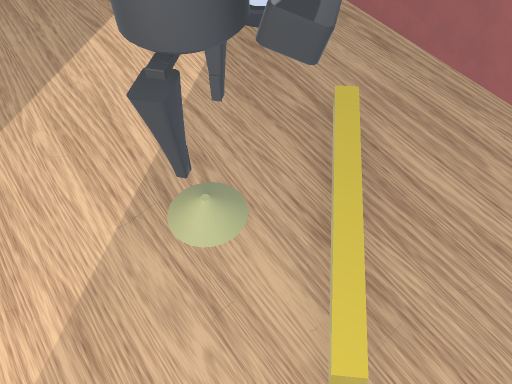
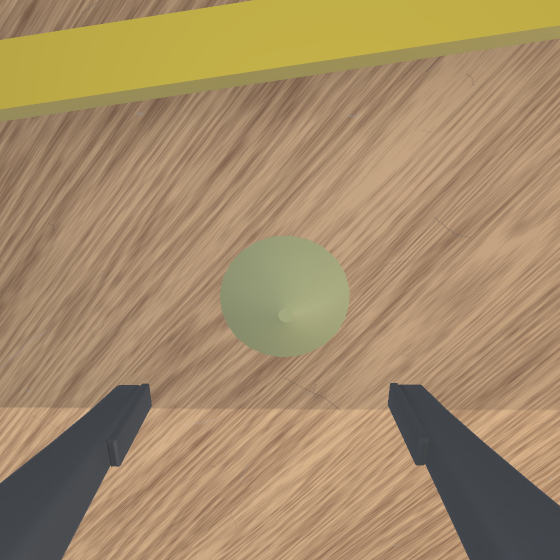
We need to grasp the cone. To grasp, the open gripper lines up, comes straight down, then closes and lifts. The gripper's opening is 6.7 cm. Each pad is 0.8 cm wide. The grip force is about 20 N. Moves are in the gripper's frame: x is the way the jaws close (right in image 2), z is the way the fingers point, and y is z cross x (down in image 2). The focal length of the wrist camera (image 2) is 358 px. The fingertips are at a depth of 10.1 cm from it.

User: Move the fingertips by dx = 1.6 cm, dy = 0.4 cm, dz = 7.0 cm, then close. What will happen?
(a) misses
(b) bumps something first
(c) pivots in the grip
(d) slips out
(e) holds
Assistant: d
